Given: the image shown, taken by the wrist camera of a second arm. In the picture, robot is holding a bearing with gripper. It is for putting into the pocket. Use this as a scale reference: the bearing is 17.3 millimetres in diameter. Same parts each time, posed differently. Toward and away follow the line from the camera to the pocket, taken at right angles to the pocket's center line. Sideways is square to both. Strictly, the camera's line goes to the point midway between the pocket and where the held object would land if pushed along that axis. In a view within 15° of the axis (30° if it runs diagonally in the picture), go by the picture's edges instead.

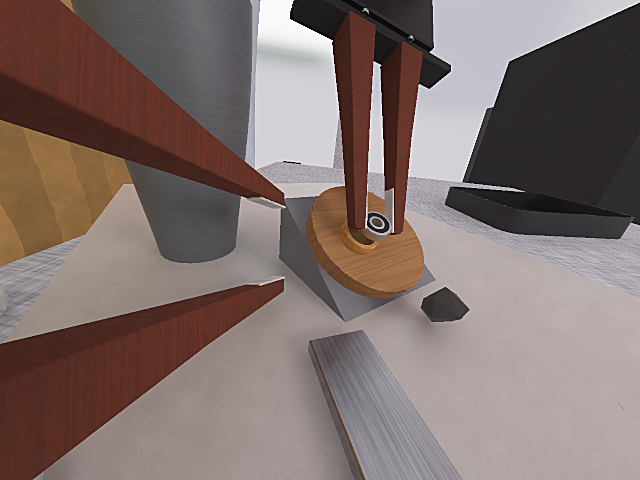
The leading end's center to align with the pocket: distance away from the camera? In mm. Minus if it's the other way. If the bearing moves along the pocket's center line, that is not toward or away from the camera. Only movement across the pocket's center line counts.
-3.3
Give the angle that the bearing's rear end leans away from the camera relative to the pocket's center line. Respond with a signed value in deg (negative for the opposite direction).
-6.0
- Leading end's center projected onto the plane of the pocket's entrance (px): (368, 233)

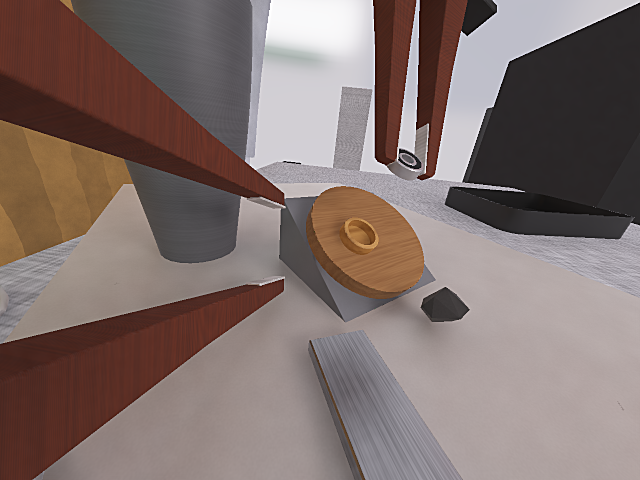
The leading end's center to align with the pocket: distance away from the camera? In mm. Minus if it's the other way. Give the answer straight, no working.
-9.4
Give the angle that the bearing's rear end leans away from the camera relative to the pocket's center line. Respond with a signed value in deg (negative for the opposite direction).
-3.2
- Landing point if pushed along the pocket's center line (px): (360, 218)

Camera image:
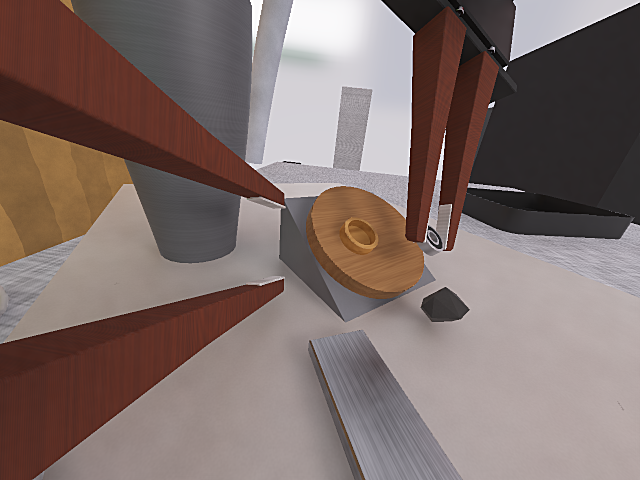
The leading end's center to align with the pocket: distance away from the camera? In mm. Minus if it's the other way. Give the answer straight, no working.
-16.4
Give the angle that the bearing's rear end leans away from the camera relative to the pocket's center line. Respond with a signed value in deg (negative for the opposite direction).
4.3
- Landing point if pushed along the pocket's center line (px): (408, 254)

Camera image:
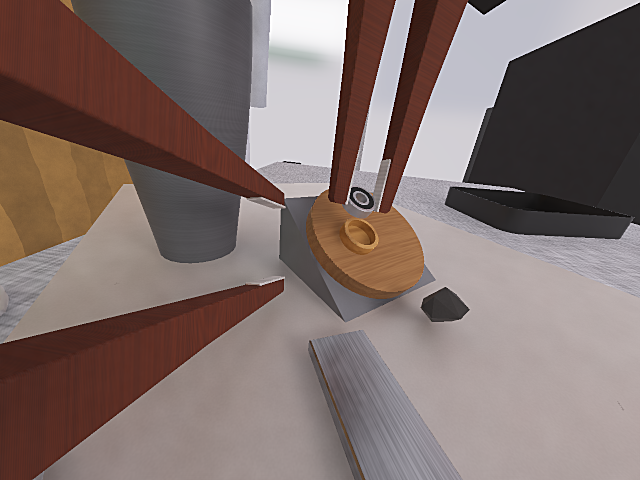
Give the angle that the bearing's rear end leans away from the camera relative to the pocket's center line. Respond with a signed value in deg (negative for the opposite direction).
-2.4
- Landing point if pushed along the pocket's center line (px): (341, 224)

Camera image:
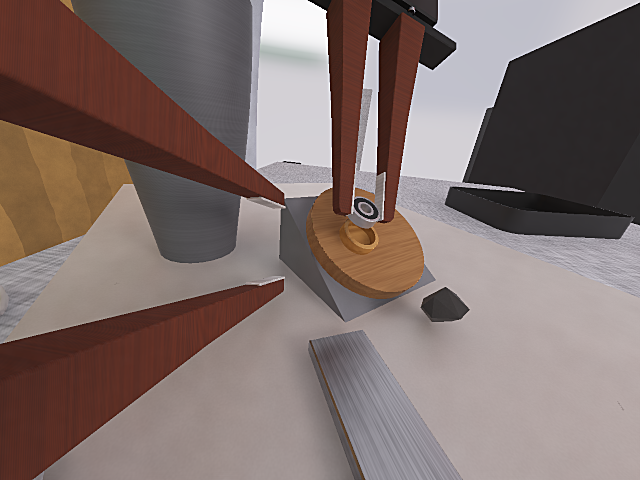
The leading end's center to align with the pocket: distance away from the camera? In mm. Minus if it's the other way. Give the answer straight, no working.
5.2
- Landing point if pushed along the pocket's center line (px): (349, 229)

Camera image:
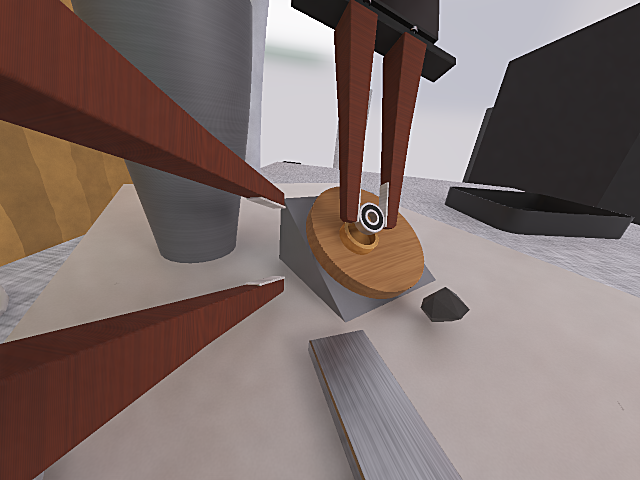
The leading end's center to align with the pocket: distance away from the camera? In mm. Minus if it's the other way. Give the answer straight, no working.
-2.5
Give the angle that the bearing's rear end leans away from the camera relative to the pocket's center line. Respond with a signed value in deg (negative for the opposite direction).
-15.0
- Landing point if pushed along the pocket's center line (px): (360, 227)

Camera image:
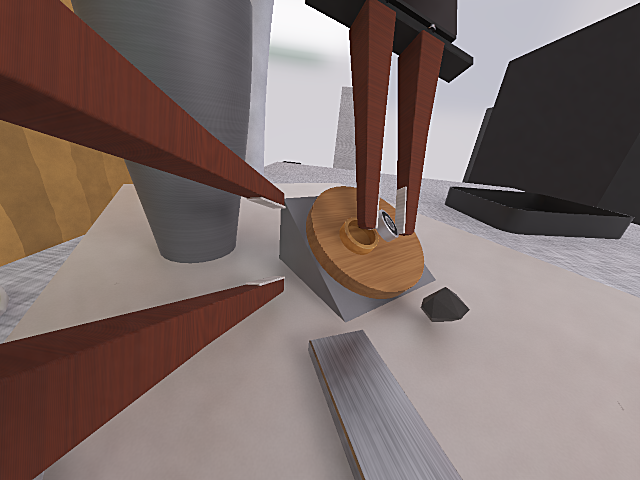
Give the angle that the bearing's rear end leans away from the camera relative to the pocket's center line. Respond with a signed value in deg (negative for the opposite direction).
18.4
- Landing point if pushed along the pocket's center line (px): (370, 239)

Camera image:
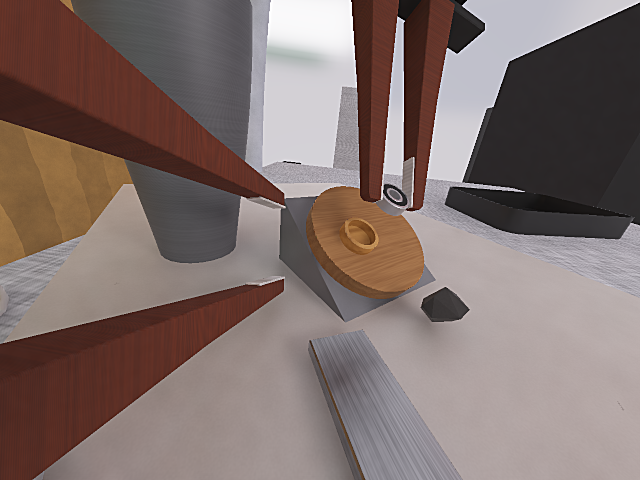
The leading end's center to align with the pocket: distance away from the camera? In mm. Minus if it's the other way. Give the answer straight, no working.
0.0
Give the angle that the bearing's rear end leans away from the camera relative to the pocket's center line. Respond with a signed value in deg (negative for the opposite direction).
0.0
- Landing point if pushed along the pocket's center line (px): (362, 232)
